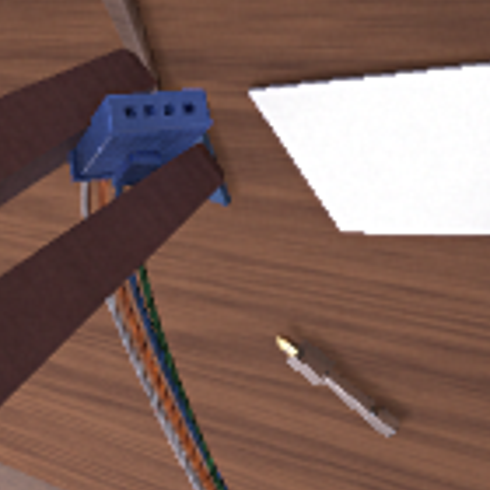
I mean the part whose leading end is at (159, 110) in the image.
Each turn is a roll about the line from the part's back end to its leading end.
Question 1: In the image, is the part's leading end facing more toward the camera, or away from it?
Toward
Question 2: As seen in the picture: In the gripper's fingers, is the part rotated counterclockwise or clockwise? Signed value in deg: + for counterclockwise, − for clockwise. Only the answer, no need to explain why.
-27.9
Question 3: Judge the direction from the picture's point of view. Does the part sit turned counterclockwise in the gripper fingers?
No
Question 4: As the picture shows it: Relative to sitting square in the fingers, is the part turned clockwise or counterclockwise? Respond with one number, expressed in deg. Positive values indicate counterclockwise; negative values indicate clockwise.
-27.9
